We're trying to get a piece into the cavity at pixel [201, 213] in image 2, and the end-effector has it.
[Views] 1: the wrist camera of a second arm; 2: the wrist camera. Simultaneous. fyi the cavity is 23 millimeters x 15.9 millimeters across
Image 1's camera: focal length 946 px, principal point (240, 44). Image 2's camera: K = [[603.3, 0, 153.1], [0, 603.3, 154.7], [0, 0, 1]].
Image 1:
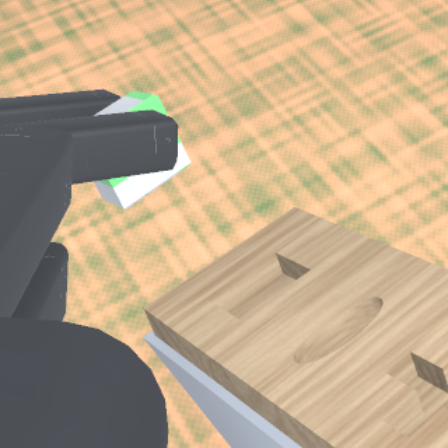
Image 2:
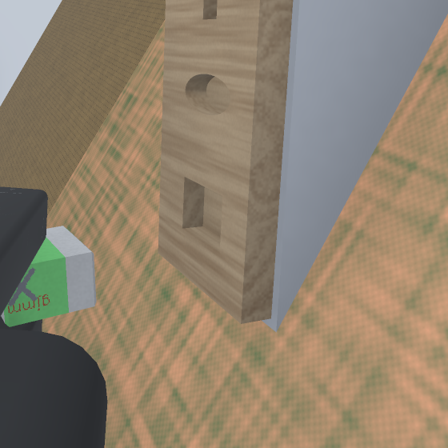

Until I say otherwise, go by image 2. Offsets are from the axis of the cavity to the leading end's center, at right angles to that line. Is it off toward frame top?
No

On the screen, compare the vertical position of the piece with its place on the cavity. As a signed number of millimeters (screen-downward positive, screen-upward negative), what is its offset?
+9.3 mm

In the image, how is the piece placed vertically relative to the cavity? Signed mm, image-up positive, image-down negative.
-9.3 mm

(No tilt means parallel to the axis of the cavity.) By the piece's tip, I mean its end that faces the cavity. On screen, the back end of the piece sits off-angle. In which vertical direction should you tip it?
Up

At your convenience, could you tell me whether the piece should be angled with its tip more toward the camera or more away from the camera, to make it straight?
Toward

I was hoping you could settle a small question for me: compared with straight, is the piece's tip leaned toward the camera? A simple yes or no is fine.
No

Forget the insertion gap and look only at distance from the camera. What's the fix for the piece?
Move it away from the camera.

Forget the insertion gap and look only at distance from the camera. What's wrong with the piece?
Too close to the camera.

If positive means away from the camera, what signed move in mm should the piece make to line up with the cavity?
+13.8 mm
